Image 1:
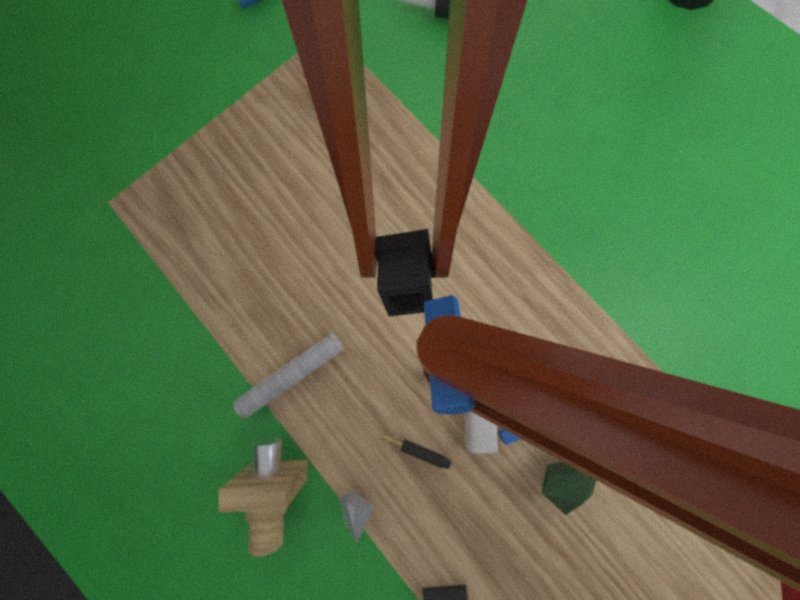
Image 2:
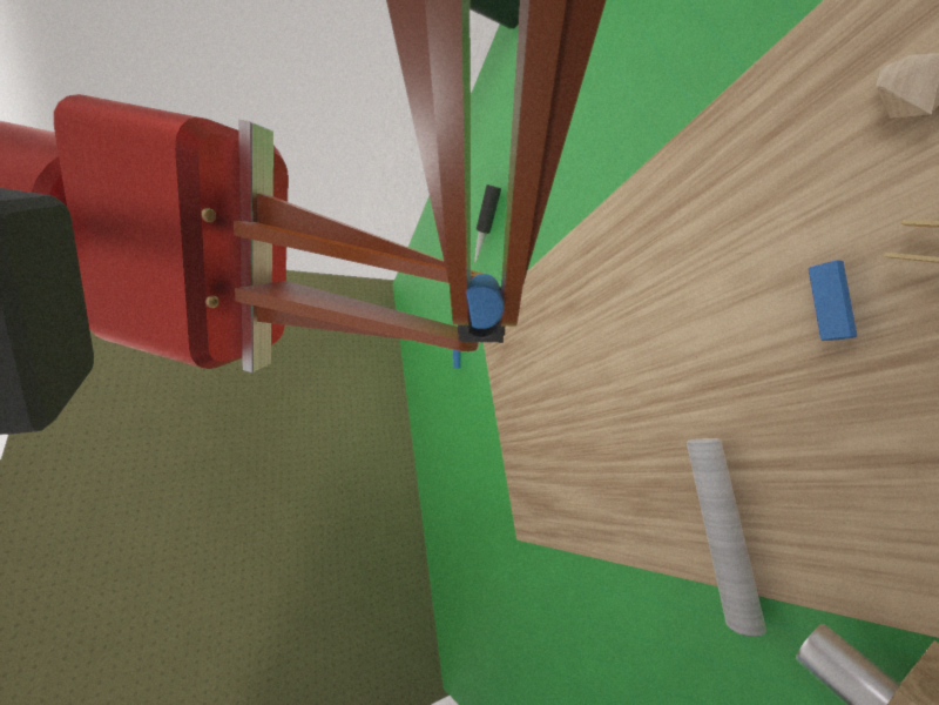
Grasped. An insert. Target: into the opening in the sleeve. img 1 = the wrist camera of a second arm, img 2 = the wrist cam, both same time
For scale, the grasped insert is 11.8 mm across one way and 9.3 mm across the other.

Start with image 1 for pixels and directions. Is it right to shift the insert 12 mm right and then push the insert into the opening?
Not yet. That move goes the wrong way. Roll the insert 11° clockwise, as seen from its back end. Move the insert 12 mm left. Then slide it straight in.
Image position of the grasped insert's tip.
(440, 302)
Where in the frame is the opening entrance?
(407, 302)
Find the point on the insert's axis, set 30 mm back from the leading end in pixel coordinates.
(451, 390)
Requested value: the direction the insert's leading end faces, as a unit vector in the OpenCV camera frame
[-0.03, -0.82, 0.58]
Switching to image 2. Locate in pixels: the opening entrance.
(481, 320)
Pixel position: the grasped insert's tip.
(483, 289)
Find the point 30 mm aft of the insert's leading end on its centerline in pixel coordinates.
(482, 303)
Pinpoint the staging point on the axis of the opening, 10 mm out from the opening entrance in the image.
(480, 326)
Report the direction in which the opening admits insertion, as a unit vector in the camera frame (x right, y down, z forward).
[0.04, -0.29, 0.96]
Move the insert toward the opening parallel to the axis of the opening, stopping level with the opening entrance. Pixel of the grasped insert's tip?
(483, 289)
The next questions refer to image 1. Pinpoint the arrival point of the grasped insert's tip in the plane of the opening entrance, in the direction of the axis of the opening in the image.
(440, 298)
